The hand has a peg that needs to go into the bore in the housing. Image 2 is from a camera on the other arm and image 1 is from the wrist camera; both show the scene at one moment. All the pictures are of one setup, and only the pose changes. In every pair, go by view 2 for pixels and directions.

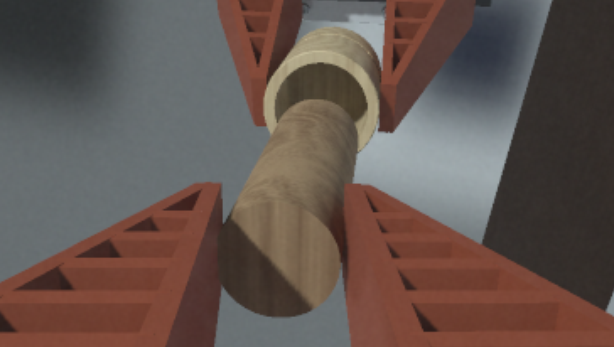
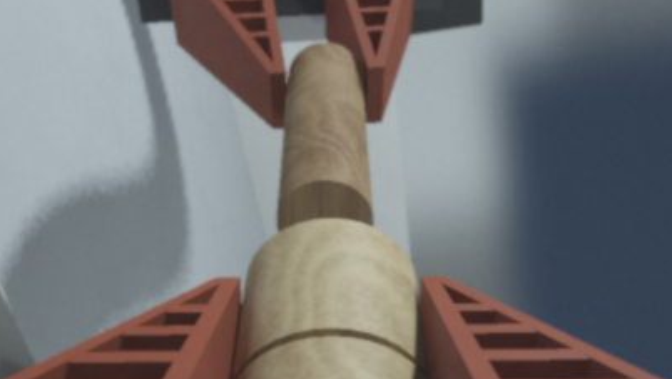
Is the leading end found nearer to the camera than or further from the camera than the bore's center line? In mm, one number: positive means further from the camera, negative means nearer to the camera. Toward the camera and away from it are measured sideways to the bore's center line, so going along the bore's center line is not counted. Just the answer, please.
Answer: +1.8
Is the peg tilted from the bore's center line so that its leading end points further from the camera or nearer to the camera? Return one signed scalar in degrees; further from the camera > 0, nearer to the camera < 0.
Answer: +0.1
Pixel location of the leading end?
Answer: [325, 222]
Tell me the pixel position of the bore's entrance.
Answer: [330, 288]

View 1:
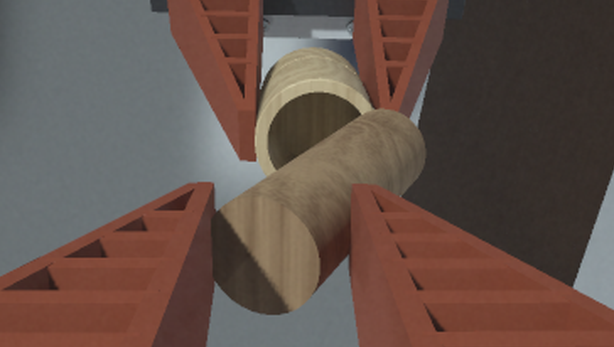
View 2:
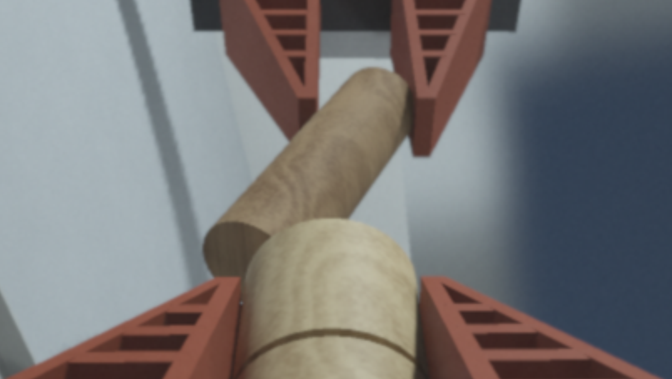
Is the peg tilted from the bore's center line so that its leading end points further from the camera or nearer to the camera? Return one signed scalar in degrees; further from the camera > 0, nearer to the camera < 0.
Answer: +3.5
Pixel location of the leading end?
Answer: [249, 266]
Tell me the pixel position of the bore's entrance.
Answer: [330, 288]

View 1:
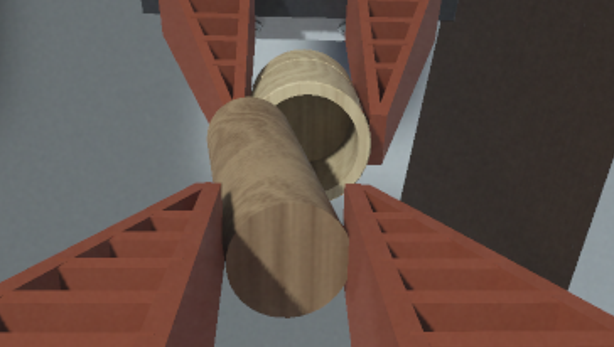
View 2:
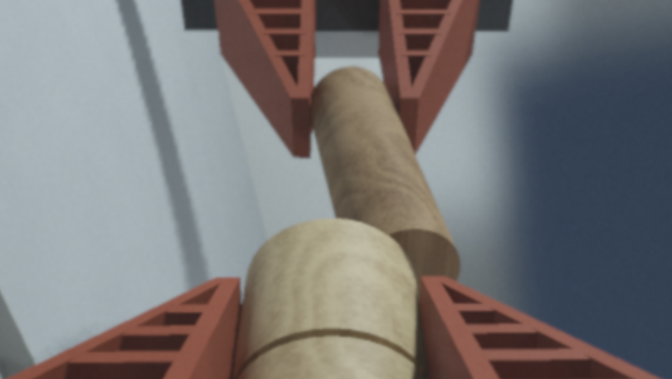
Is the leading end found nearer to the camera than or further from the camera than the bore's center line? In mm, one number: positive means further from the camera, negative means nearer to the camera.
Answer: -0.9
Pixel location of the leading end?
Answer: [406, 275]
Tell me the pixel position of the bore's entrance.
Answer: [330, 288]
